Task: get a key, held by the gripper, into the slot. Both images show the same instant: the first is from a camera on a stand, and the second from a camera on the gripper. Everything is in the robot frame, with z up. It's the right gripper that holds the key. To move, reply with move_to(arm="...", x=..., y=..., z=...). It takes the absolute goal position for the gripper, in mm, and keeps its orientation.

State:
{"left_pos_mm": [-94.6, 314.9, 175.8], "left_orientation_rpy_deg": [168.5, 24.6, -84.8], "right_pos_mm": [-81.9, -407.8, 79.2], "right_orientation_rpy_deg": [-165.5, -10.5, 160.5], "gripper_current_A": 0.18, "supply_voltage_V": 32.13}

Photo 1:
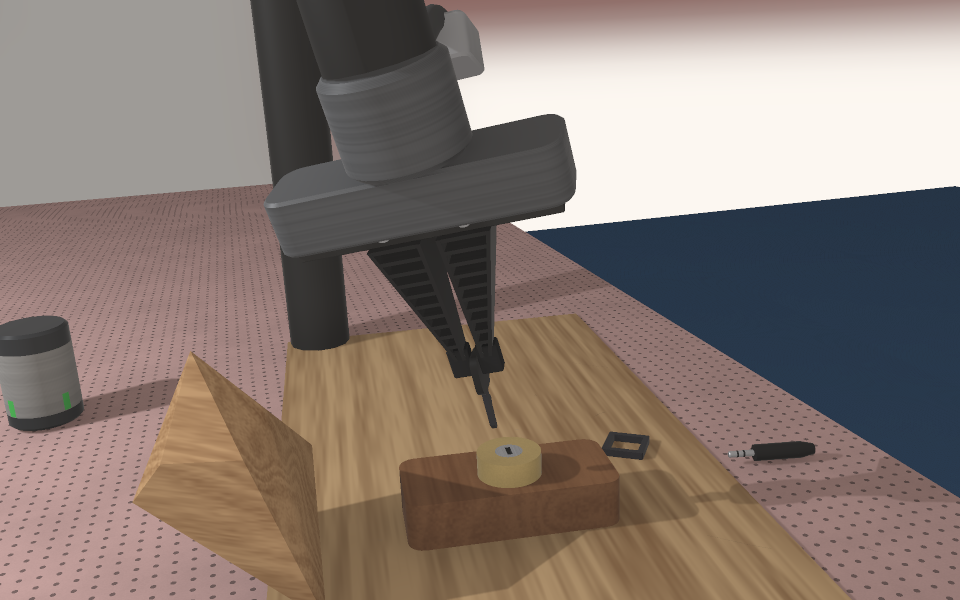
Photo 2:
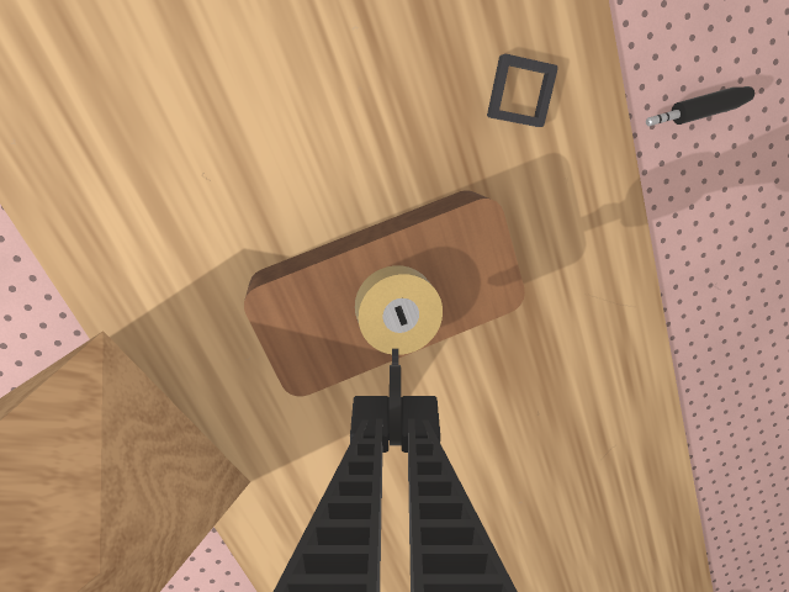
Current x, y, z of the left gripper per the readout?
[-94.6, 314.9, 175.8]
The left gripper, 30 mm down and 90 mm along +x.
move_to(arm="left", x=-4.6, y=314.9, z=145.8)
